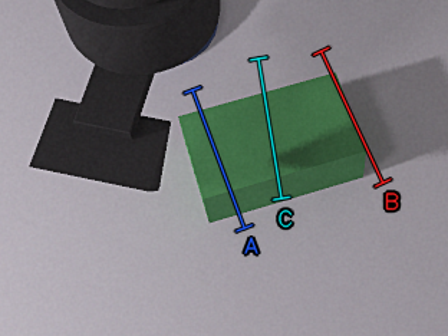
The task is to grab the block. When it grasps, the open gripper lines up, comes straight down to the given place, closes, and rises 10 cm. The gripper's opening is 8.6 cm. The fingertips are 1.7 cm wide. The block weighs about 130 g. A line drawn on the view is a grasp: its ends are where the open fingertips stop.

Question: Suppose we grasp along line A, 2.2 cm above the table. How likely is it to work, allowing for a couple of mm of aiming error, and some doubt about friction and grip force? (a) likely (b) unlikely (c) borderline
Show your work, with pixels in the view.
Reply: Open fingertips: [192, 90] and [244, 228]
Way in: clear.
The fingers overlap it by 1.1 cm from their tips.
Width at the pads: 5.0 cm
Once gripped, the pads press on it head-on.
Weight: about 130 g
Center of mass: [272, 147], 3.0 cm horizontally from the middle of where it's gripped
The pads can hold that.
Answer: a
